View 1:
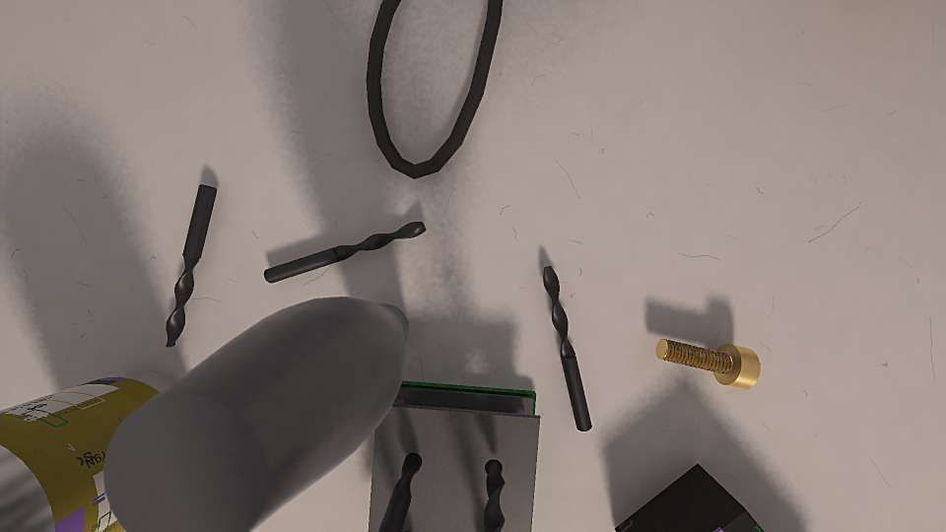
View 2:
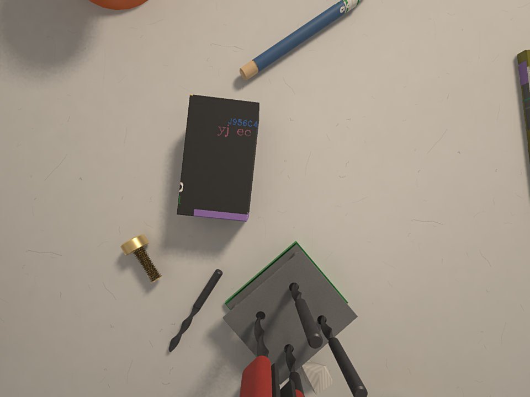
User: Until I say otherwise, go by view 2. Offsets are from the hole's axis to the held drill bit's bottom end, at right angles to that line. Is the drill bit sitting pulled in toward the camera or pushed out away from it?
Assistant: Pushed out away from the camera, 1 mm.
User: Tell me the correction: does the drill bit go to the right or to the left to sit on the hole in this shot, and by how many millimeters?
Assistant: To the right, 2 millimeters
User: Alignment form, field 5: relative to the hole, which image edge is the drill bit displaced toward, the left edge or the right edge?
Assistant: Left edge
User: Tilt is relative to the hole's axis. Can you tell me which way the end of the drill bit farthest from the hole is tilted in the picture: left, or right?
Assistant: Right
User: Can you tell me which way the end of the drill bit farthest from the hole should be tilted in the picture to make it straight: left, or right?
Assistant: Left
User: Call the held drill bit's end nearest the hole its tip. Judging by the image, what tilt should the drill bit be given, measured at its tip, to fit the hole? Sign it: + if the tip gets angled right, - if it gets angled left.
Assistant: 6°
